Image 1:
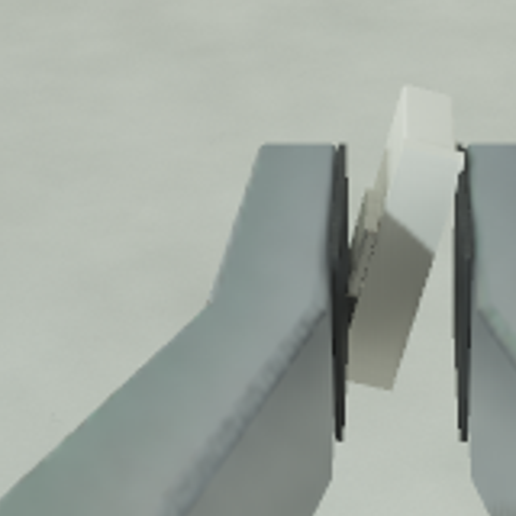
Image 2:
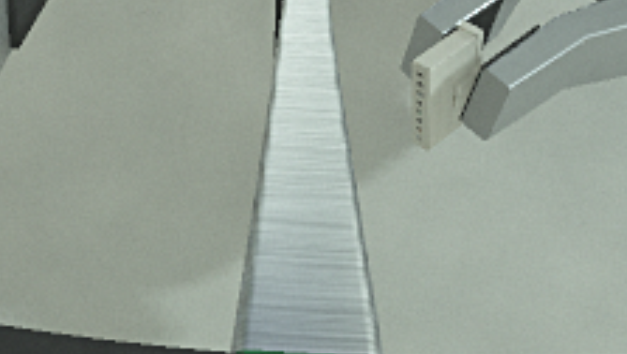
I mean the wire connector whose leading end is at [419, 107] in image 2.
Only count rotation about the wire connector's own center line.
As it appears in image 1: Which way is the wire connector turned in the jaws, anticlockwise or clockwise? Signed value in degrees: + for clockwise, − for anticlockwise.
15

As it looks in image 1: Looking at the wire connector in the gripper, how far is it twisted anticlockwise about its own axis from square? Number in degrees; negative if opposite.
-15
